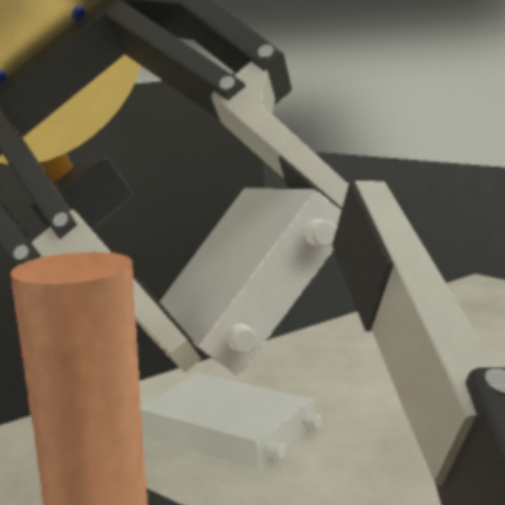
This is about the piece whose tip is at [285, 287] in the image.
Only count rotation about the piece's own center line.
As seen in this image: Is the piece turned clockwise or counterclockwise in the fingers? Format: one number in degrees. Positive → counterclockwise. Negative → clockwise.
14
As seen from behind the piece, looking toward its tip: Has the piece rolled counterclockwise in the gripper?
no
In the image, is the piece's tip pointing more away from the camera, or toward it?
toward
